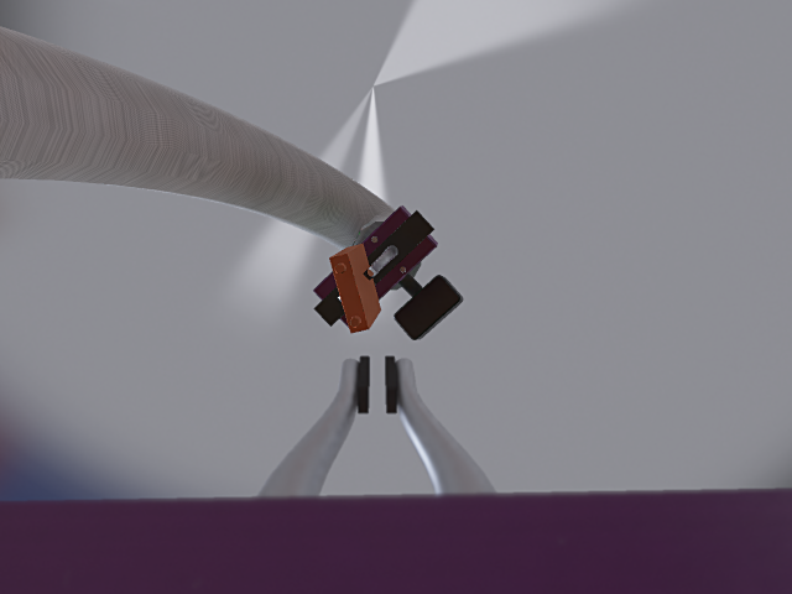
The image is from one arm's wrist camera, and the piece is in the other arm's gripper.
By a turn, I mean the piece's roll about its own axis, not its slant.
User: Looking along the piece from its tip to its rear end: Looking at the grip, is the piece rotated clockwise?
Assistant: Yes

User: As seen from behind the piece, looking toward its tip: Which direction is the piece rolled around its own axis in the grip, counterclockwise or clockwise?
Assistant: Counterclockwise

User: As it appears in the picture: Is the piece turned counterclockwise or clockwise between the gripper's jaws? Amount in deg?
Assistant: Clockwise, 29°

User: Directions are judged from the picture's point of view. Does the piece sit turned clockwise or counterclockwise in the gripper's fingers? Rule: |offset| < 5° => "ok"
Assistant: Clockwise
